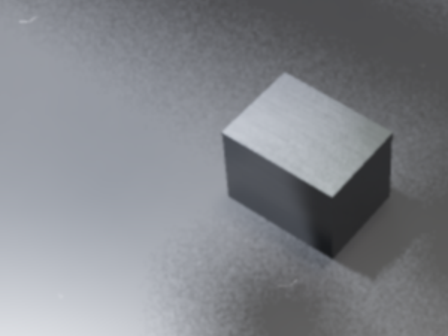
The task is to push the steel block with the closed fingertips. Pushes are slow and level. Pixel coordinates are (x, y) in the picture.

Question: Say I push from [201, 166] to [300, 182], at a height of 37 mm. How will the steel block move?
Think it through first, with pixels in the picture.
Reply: In the picture, it goes mostly right.
The center of mass is at [308, 165]. Projected to the push's height, it's at [307, 139].
The push's line passes below the center of mass.
Pushing right, below the center of mass, turns it counterclockwise.
Answer: It slides, and turns counterclockwise by about 10° (seen from above).
